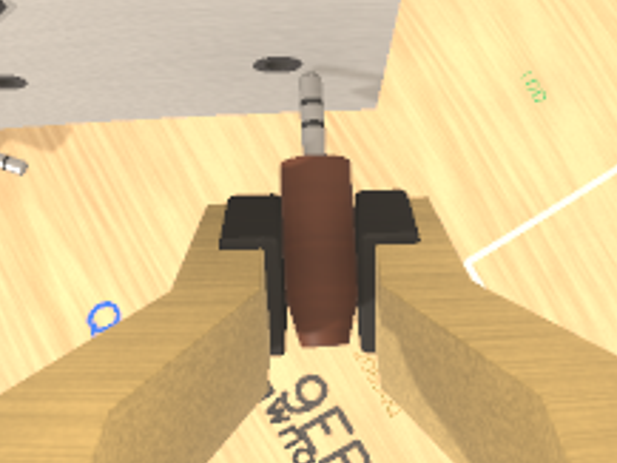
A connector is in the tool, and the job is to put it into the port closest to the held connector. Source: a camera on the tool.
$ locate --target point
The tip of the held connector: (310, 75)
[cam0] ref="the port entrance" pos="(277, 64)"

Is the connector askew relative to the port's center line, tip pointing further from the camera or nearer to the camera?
Further
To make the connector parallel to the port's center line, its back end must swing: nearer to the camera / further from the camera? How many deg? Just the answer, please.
Further, 3°
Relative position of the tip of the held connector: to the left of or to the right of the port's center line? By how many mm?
Right, 4.8 mm
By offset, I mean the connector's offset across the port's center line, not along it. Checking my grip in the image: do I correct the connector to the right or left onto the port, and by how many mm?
Left, 4.8 mm
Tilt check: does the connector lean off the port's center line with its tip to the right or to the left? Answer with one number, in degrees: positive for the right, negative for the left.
-1
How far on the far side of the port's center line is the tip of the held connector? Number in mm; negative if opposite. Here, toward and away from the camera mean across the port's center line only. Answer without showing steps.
1.6
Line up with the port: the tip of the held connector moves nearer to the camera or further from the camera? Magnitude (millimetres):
Nearer, 1.6 mm
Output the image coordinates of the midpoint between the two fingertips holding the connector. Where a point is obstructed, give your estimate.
(319, 248)
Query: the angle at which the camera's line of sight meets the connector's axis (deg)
69°
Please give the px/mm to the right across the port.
6.7
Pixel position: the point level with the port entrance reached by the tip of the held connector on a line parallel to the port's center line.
(309, 67)
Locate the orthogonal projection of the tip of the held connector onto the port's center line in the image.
(277, 73)
